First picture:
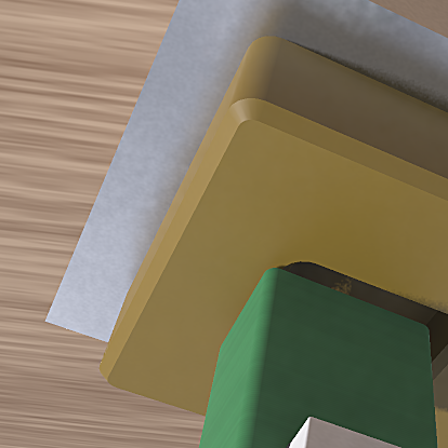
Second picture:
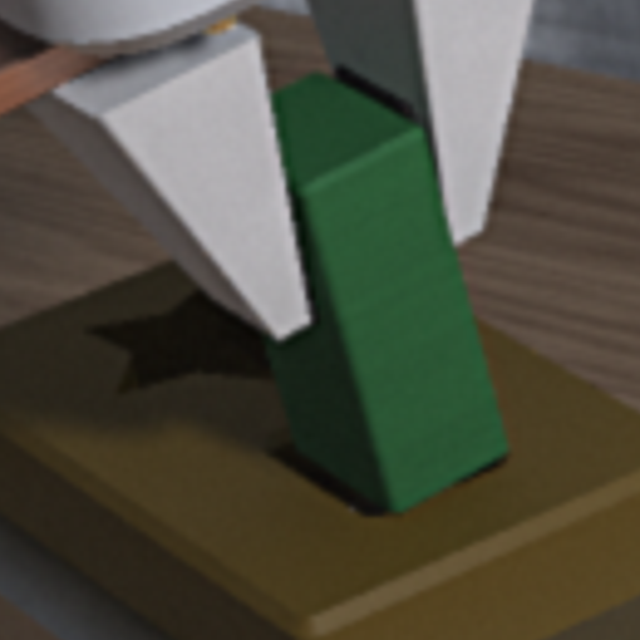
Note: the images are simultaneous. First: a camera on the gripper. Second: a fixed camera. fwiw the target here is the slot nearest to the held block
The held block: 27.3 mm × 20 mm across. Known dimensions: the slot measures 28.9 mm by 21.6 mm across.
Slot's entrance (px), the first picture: (353, 338)
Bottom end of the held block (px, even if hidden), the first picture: (324, 336)
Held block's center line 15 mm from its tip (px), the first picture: (318, 413)
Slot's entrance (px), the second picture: (383, 450)
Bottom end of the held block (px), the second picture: (403, 452)
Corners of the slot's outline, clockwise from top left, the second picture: (263, 442), (392, 388), (505, 457), (374, 515)
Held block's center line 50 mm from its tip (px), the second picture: (316, 147)
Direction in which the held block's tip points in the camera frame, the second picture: [0.15, 0.82, 0.55]
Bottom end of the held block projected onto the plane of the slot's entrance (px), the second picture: (404, 460)
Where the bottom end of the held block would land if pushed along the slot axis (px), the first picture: (325, 329)
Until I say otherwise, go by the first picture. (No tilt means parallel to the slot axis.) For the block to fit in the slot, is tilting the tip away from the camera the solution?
No
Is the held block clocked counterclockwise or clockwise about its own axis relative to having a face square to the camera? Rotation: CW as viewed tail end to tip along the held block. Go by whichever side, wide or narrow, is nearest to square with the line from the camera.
Clockwise
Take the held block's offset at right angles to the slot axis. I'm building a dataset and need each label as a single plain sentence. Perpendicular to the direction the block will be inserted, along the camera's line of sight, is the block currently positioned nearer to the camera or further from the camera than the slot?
It is positioned nearer to the camera.
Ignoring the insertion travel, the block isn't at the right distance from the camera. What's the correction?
Move it farther from the camera.
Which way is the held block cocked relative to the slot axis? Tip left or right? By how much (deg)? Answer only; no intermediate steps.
Left, 2 degrees
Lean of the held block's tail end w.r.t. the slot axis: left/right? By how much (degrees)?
Right, 2 degrees
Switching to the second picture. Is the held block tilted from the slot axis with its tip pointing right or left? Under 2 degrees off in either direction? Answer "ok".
Right
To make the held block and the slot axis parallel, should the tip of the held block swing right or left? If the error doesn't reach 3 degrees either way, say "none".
Left
